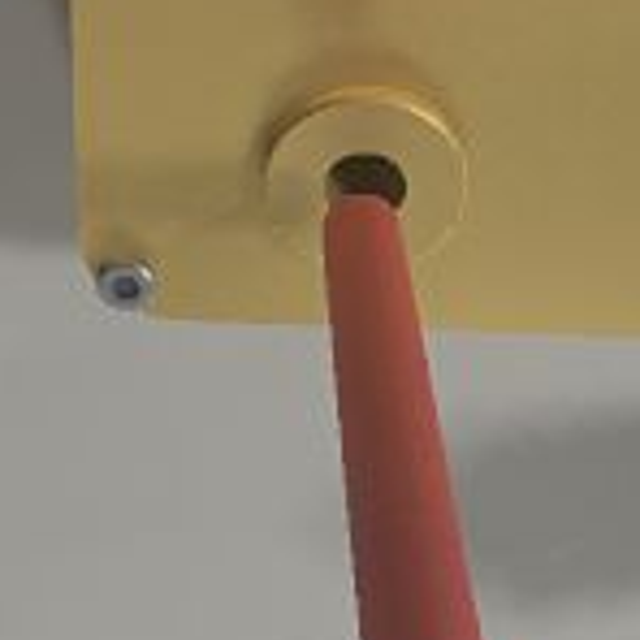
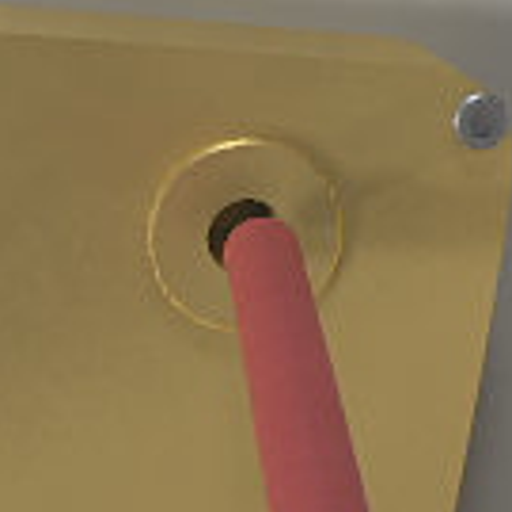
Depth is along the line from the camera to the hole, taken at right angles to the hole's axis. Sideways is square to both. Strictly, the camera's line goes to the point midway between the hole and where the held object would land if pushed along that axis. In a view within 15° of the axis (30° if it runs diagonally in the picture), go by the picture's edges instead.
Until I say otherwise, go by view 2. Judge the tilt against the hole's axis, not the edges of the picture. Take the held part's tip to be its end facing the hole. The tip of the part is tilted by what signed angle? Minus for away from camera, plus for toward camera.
+8°
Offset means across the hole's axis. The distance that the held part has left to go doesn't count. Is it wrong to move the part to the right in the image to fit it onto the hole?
Yes
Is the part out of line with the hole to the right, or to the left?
right
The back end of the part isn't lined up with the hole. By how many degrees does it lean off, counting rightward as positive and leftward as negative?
-8°
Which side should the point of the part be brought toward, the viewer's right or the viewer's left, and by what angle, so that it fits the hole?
The viewer's left, 8°
